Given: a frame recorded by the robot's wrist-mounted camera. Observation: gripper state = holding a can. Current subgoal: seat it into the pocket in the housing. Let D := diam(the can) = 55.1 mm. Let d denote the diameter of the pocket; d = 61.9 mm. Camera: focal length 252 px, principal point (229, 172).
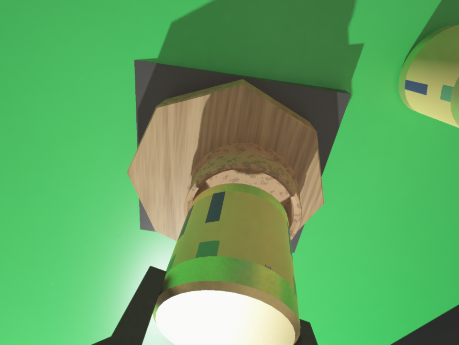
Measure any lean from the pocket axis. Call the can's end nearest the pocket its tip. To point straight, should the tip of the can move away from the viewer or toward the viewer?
away
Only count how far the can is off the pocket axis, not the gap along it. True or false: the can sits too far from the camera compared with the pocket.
False
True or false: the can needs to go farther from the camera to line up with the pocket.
True
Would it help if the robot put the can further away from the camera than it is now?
Yes
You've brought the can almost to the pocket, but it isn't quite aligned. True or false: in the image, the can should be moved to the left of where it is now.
False
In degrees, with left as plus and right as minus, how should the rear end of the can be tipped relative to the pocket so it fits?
-3°
